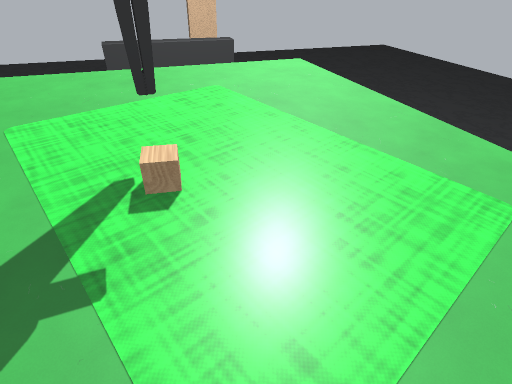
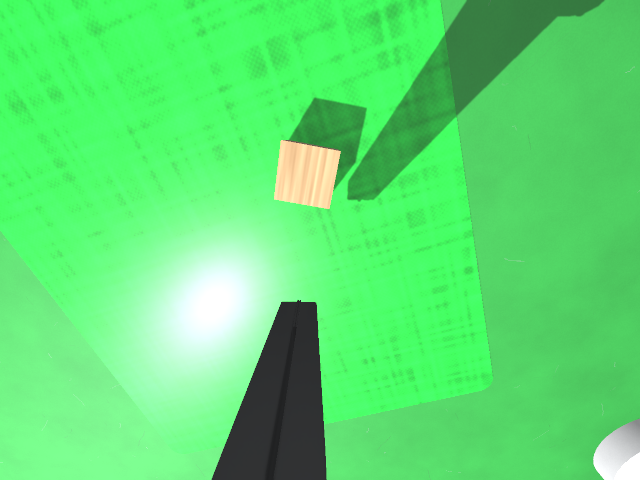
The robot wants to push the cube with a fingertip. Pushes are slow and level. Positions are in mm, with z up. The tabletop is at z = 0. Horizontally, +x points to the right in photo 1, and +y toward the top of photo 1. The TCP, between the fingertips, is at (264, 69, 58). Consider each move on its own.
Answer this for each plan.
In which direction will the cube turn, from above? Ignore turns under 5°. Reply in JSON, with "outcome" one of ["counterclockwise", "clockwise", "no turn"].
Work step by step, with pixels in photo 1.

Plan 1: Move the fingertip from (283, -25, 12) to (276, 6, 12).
Center of mass: (161, 168)
Path: (145, 202) to (147, 178)
Looking along the push, its line passes 10 mm left of the center of mass.
Pushing on the left turns it clockwise.
Answer: {"outcome": "clockwise"}

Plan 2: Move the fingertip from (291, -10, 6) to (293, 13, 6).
Center of mass: (161, 168)
Path: (163, 197) to (172, 180)
Looking along the push, its line passes 9 mm right of the center of mass.
Pushing on the right turns it counterclockwise.
Answer: {"outcome": "counterclockwise"}

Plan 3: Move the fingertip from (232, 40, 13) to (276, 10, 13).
Center of mass: (161, 168)
Path: (107, 155) to (149, 175)
Looking along the push, its line passes 11 mm right of the center of mass.
Pushing on the right turns it counterclockwise.
Answer: {"outcome": "counterclockwise"}

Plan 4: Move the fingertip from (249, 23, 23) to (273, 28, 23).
Center of mass: (161, 168)
Path: (118, 155) to (149, 152)
Looking along the push, its line passes 12 mm left of the center of mass.
Pushing on the left turns it clockwise.
Answer: {"outcome": "clockwise"}

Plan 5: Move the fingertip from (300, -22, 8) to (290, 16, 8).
Center of mass: (161, 168)
Path: (171, 205) to (169, 176)
Looking along the push, its line passes 6 mm right of the center of mass.
Pushing on the right turns it counterclockwise.
Answer: {"outcome": "counterclockwise"}
